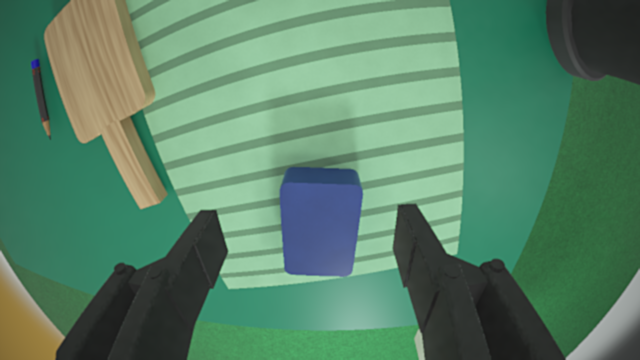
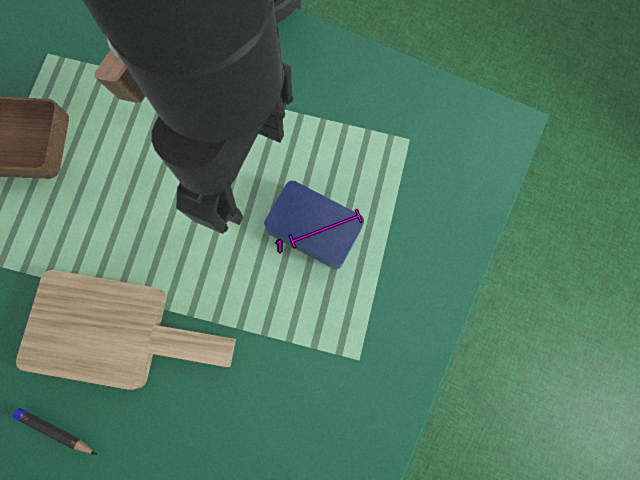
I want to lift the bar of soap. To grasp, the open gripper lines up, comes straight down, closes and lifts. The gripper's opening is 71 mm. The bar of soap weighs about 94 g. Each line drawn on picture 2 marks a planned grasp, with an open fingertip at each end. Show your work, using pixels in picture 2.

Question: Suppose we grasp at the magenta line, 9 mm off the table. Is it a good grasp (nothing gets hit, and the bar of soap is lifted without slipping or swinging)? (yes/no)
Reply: Open fingertips: [292, 241] and [358, 215]
Way in: a finger hits the bar of soap at [286, 228].
Answer: no
